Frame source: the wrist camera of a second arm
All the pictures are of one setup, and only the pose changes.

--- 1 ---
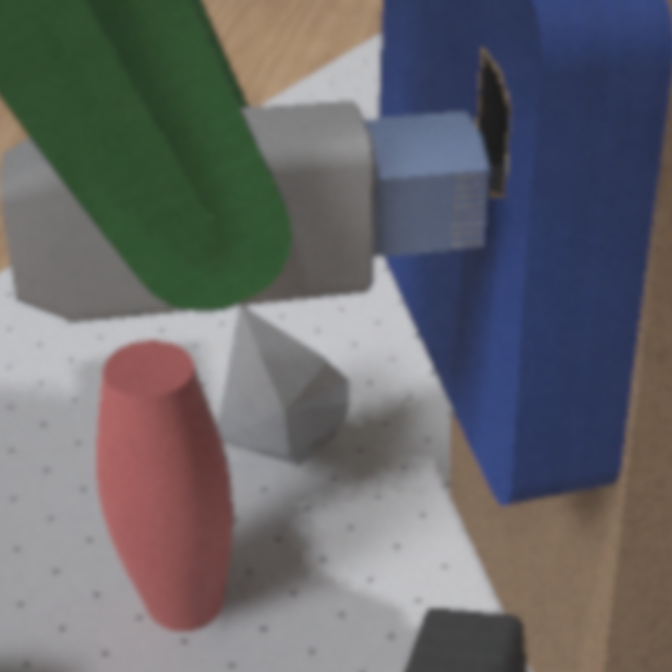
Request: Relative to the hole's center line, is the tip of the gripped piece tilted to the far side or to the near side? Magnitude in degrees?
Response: 1° to the near side
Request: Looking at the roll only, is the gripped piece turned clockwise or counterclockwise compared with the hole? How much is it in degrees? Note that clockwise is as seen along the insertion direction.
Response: 0°
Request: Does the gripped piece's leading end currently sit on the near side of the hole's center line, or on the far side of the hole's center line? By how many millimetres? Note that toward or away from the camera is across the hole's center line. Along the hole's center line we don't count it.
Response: 2.8 mm to the far side
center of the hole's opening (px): [492, 130]
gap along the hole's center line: 1.7 mm

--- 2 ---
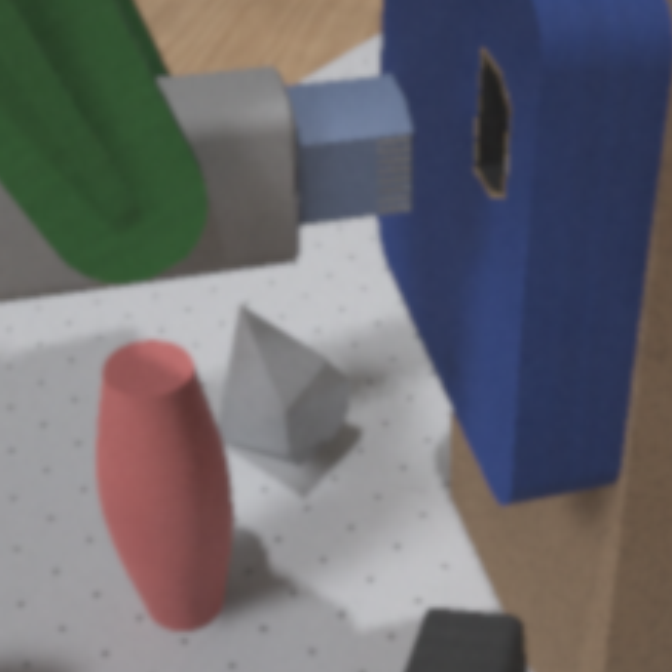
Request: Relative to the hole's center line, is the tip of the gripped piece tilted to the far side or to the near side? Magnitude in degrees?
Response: 0°
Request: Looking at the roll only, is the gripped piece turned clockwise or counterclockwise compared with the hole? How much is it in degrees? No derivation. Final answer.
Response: 1° clockwise
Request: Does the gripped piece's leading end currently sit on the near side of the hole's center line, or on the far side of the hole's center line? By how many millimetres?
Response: 2.0 mm to the far side
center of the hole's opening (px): [492, 130]
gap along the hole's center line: 10.0 mm

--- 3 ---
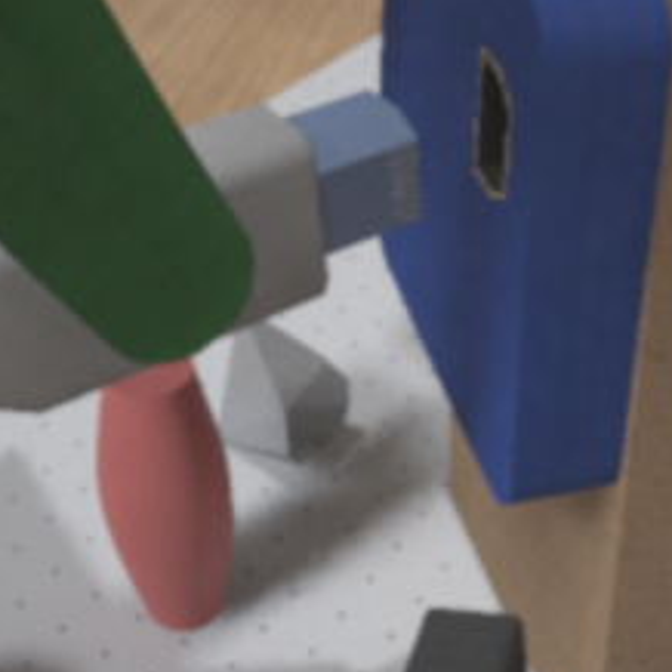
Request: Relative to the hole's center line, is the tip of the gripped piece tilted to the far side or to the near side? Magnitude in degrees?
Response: 14° to the far side
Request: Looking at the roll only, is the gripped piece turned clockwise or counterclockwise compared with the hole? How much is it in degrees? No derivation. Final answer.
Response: 1° counterclockwise
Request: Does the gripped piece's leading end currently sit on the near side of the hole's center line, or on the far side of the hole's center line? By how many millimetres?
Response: 1.2 mm to the far side
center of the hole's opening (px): [492, 130]
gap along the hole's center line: 10.9 mm

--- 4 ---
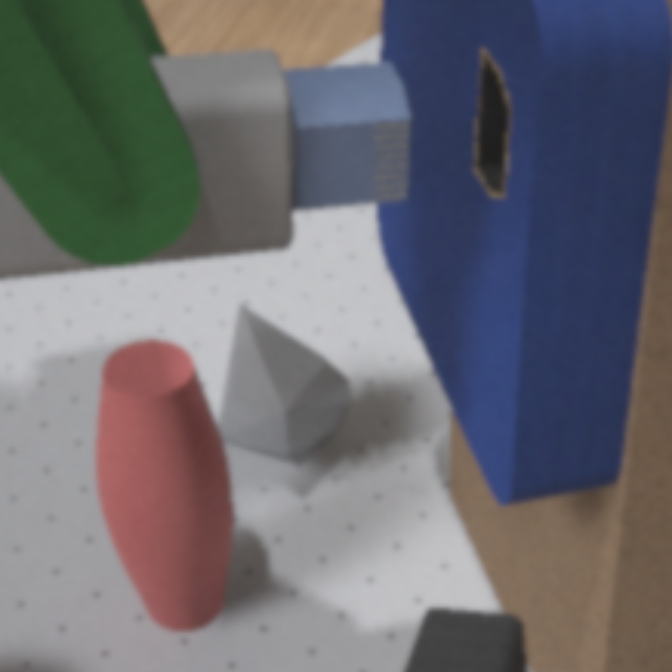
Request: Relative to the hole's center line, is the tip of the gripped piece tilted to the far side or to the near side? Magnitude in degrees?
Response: 0°
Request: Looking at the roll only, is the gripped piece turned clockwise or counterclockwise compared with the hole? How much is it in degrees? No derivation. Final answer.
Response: 0°
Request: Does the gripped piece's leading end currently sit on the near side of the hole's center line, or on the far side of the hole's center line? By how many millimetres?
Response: 0.0 mm
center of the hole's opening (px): [492, 130]
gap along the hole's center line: 10.7 mm

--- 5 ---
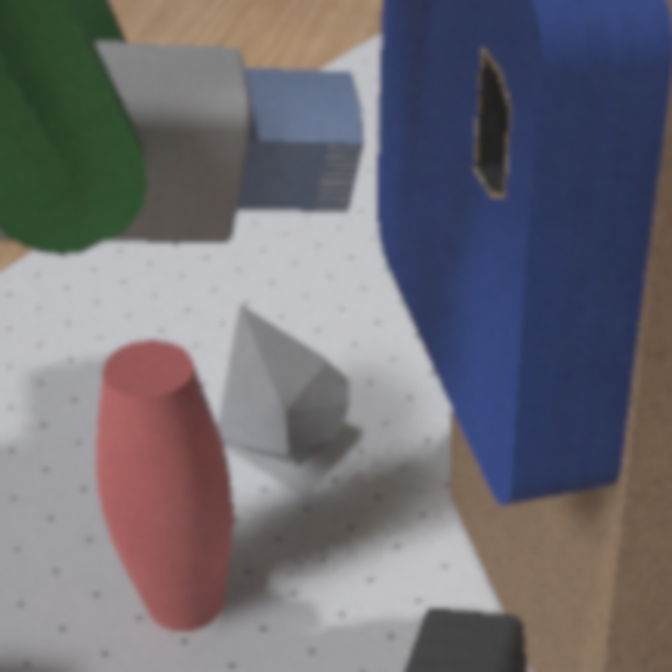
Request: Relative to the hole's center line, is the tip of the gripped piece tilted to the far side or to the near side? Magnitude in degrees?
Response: 4° to the far side
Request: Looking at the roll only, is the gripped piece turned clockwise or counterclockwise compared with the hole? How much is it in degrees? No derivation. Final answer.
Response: 12° clockwise
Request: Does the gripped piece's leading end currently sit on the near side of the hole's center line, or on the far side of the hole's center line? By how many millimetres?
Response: 4.0 mm to the far side
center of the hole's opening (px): [492, 130]
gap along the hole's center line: 15.7 mm

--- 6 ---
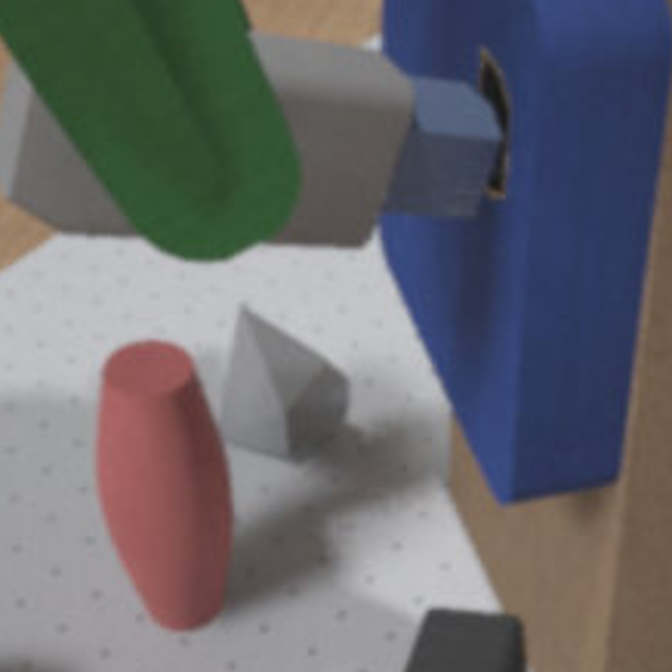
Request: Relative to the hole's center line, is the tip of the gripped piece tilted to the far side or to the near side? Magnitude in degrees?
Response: 19° to the far side
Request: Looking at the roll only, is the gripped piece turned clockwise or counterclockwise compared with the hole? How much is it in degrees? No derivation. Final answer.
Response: 0°
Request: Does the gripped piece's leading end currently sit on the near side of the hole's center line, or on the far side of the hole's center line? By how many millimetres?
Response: 1.9 mm to the far side
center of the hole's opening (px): [492, 130]
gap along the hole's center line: 2.5 mm

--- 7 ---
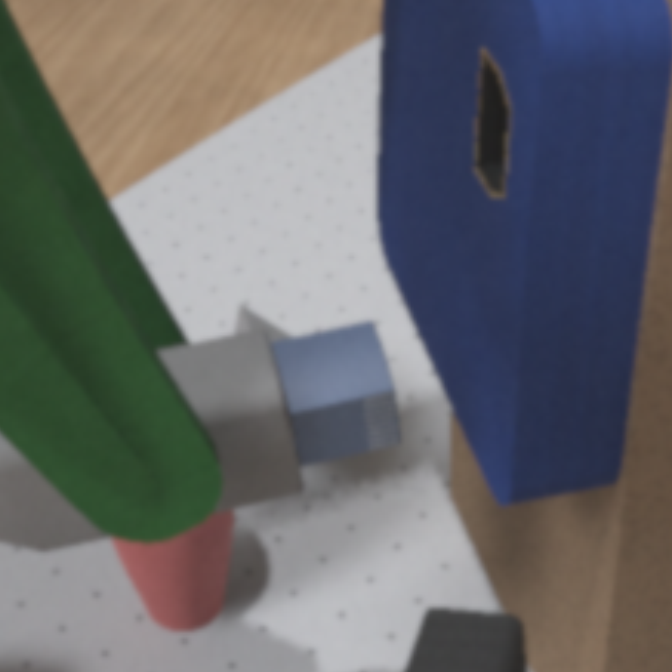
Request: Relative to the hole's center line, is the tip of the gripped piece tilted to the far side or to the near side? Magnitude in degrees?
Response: 4° to the near side
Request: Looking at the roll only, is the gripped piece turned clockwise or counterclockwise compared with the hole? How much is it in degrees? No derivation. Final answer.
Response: 8° clockwise
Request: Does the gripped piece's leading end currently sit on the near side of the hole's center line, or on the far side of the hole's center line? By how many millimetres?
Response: 18.1 mm to the far side
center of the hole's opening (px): [492, 130]
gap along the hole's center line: 11.9 mm
